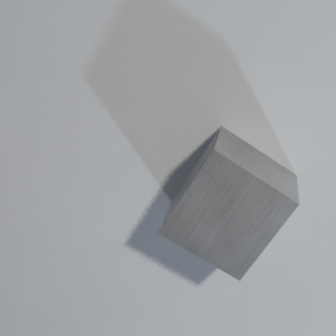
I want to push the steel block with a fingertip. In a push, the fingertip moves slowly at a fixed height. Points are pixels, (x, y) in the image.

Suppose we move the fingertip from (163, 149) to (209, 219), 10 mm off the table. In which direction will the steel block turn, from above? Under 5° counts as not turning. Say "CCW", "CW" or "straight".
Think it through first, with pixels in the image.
In the image, it goes mostly down.
The center of mass is at (230, 203). Projected to the push's height, it's at (231, 195).
The push's line passes left of the center of mass.
Pushing down, left of the center of mass, turns it counterclockwise.
Answer: CCW
